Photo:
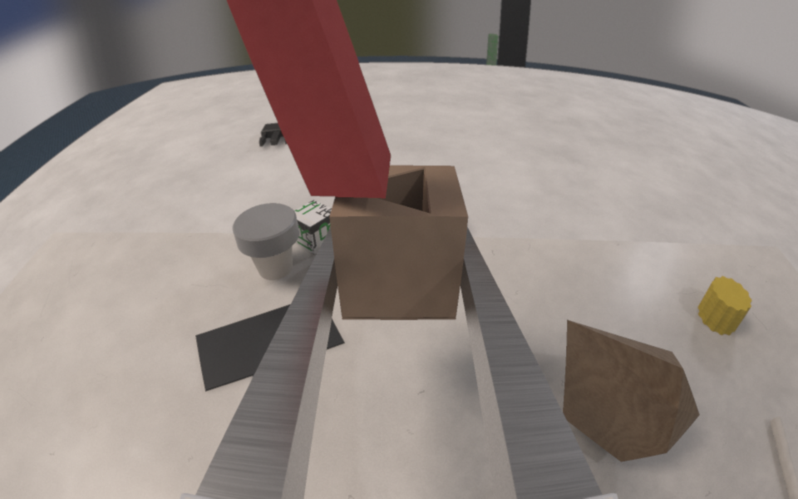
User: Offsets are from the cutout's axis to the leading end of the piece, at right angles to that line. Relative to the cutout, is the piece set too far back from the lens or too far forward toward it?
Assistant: Too far forward toward the lens, 6.2 mm.

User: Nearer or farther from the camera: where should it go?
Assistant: farther

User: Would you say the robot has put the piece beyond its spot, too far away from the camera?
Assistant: No

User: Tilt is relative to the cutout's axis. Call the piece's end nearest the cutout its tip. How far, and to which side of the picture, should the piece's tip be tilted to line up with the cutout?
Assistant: 17.0° to the left

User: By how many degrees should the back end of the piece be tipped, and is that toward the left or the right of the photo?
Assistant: 17.0°, toward the right.

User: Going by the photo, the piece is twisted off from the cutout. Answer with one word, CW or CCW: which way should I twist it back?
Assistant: CCW

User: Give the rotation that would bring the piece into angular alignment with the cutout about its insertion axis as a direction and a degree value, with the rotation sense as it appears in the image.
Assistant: anticlockwise 2.0 deg

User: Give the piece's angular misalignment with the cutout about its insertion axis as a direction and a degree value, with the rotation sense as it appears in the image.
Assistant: clockwise 2.0 deg

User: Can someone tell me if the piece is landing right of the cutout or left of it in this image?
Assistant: It's landing left of it.

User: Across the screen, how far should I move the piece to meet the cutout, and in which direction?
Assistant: 11.2 mm to the right

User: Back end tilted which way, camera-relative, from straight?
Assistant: Away from the camera.
